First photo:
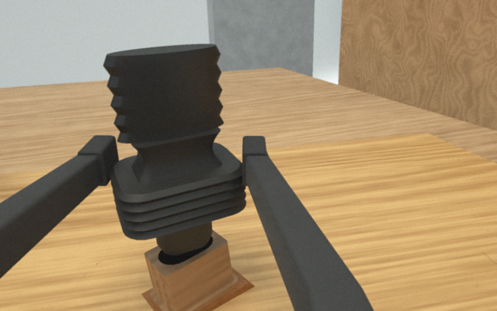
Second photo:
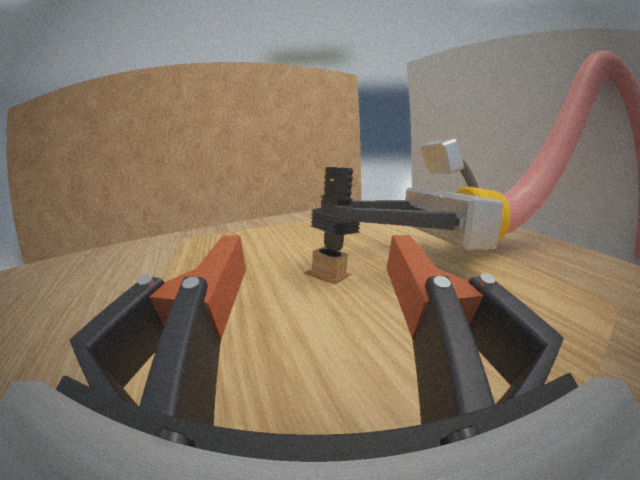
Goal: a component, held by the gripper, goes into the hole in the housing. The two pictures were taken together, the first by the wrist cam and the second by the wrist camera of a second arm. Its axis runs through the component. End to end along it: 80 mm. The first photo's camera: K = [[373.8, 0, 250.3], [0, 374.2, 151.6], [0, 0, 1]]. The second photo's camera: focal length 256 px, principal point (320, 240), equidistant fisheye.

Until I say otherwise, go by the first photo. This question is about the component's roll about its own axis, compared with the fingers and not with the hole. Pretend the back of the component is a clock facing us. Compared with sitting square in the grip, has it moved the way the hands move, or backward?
It has moved backward, 26°.

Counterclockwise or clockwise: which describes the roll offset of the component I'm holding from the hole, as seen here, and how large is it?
Clockwise, 13°.

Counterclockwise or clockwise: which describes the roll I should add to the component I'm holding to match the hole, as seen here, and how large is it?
Counterclockwise, 13°.

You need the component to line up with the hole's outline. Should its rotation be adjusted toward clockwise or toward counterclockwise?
It should be adjusted toward counterclockwise.

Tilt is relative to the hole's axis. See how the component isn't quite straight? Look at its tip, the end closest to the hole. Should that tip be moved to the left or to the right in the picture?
Right

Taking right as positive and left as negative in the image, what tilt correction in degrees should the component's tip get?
4°

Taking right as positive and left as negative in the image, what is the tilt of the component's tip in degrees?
-4°

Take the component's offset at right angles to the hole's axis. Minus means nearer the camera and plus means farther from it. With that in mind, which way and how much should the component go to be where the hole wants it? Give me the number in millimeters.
+3.3 mm

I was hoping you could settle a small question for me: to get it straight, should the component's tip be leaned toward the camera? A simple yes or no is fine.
Yes
